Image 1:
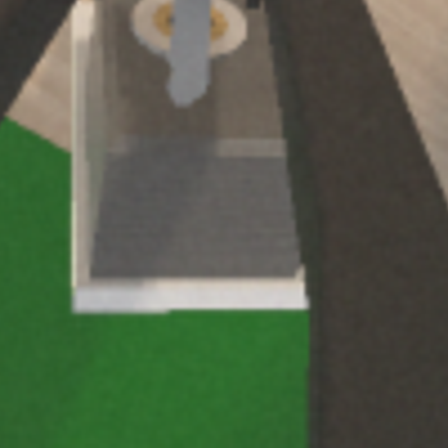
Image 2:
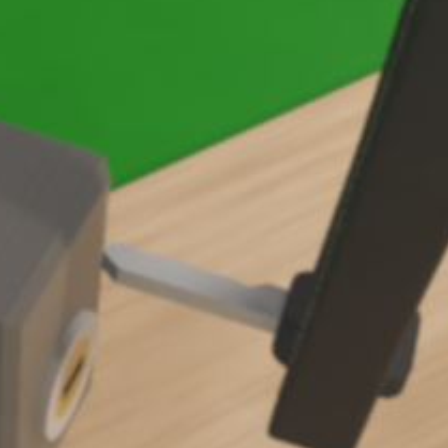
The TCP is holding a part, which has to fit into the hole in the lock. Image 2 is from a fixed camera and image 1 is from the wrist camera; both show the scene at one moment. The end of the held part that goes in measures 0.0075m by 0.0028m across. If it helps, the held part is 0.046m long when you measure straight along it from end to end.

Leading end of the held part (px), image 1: (183, 99)
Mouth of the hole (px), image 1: (190, 21)
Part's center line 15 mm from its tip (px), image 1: (186, 18)
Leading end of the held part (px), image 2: (103, 254)
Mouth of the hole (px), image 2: (73, 377)
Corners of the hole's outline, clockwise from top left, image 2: (83, 352), (82, 365), (62, 401), (63, 388)
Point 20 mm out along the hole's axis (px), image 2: (194, 420)
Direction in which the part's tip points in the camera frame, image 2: [-0.95, -0.31, 0.09]
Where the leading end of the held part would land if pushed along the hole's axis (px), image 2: (91, 250)
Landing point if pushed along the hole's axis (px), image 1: (181, 109)
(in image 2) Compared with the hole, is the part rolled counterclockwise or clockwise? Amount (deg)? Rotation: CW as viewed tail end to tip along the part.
Clockwise, 11 degrees
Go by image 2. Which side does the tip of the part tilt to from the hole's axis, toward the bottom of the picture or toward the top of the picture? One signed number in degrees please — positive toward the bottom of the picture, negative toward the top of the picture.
1
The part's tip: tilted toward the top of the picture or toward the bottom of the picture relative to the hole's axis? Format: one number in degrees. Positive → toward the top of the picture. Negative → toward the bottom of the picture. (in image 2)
-1
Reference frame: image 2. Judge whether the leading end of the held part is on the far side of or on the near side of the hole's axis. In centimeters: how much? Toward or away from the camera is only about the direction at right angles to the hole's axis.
Near side, 1.65 cm
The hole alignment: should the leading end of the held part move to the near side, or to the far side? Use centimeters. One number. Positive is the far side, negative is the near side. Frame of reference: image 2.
1.65
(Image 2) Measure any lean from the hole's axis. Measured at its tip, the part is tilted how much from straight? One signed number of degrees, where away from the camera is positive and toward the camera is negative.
-7°
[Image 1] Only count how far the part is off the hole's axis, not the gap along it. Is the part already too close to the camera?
Yes
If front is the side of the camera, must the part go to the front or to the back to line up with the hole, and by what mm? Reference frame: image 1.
To the back, 24.8 mm.
